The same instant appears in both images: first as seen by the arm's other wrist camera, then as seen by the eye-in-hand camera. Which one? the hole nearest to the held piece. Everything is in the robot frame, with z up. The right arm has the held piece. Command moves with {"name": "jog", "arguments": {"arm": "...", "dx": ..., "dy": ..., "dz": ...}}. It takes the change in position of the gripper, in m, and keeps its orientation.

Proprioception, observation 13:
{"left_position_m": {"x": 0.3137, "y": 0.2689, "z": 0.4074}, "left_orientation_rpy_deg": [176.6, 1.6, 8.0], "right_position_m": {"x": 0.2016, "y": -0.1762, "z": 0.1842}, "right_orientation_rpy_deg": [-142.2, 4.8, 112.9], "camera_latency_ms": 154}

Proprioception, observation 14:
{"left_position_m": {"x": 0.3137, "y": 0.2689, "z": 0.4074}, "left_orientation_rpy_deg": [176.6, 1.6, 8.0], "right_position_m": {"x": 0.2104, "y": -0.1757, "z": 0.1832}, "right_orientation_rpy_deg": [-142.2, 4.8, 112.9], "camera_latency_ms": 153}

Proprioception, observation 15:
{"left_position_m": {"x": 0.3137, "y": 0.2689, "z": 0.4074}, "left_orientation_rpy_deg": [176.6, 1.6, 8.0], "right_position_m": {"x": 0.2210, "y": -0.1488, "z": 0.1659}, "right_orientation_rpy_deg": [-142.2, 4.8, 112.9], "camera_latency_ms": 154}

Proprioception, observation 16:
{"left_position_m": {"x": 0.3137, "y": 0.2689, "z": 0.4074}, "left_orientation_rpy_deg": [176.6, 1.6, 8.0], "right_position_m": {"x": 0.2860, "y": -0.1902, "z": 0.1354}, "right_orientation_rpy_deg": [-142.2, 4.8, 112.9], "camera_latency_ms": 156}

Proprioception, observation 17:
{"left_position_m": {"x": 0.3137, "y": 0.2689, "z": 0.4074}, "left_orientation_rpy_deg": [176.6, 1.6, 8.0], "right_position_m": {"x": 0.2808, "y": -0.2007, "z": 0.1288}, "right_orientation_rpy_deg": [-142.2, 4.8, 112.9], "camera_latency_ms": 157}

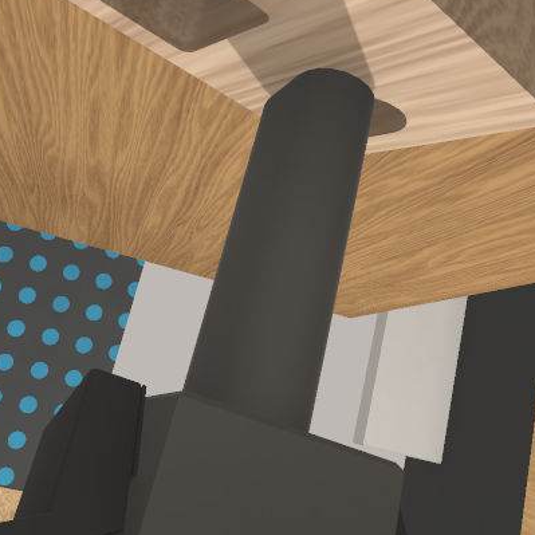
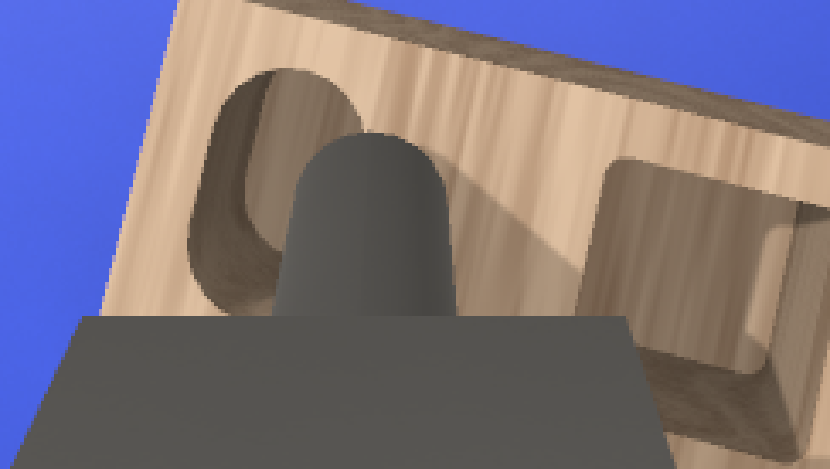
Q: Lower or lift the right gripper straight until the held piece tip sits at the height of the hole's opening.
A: {"name": "jog", "arguments": {"arm": "right", "dx": 0.0000, "dy": 0.0000, "dz": -0.0037}}
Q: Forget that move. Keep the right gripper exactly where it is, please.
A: {"name": "jog", "arguments": {"arm": "right", "dx": 0.0000, "dy": 0.0000, "dz": 0.0000}}
